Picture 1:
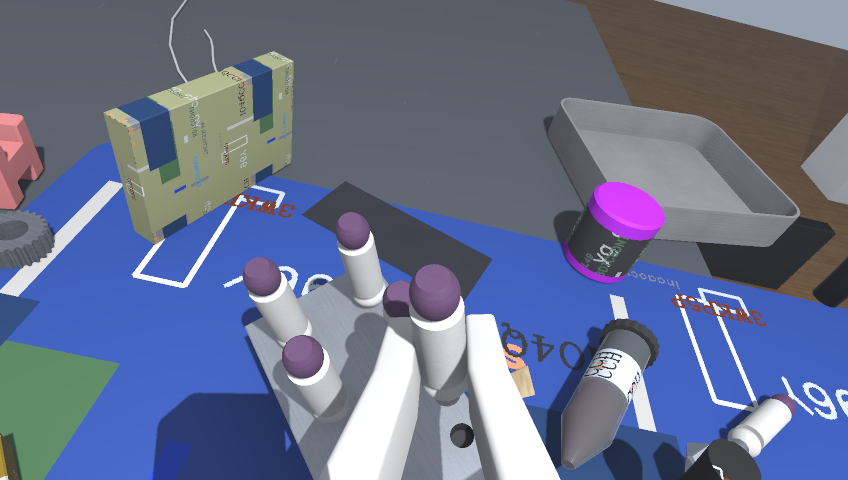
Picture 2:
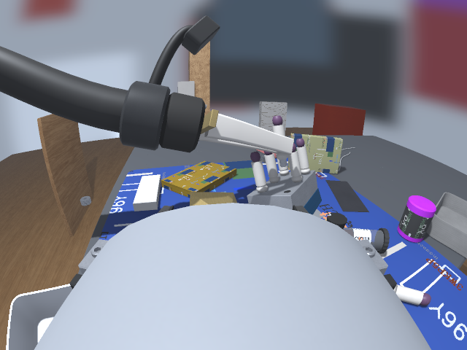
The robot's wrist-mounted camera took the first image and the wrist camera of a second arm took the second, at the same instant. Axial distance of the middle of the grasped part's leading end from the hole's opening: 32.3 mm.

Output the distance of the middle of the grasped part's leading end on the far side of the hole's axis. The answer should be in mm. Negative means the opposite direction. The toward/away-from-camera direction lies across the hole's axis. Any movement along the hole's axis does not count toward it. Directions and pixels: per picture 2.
6.6
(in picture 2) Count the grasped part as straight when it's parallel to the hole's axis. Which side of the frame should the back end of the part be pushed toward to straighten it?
Left
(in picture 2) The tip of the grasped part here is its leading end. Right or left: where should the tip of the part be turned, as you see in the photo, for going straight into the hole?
right
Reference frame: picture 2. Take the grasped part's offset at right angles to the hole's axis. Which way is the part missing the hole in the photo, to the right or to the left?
It's missing it to the right.
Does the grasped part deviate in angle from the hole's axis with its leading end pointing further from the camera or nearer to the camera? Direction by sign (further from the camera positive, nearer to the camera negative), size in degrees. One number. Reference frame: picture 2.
-5
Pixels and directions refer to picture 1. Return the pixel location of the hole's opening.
[462, 435]
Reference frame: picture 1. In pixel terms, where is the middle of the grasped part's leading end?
[447, 396]
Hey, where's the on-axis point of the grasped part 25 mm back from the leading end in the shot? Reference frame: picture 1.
[442, 360]
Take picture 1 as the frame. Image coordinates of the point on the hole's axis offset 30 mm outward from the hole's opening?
[462, 410]
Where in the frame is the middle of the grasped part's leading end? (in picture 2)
[283, 166]
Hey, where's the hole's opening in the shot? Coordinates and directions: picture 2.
[287, 191]
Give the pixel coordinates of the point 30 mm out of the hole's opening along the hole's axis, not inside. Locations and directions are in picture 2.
[283, 169]
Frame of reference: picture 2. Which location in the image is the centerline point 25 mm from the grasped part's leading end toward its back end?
[281, 147]
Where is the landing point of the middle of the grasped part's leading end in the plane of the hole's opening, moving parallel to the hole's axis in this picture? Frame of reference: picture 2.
[287, 189]
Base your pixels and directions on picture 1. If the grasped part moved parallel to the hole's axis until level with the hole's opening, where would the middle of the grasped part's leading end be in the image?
[448, 424]
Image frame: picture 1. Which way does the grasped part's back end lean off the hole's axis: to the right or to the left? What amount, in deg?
2 degrees left
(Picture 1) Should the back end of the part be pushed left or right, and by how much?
Right, 2°
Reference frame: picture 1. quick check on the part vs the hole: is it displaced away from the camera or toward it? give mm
away from the camera, 4.0 mm
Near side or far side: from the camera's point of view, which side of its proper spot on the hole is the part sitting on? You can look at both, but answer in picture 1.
Far side
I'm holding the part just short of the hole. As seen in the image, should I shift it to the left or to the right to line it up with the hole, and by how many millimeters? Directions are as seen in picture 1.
To the right, 5.2 mm
